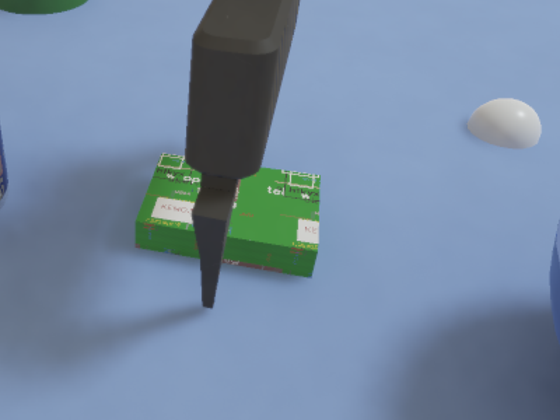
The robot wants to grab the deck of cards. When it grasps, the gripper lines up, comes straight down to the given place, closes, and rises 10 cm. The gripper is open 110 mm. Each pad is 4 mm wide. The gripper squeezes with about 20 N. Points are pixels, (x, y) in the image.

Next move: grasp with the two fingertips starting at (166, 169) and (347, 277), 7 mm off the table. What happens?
A finger hits the deck of cards on the way in.
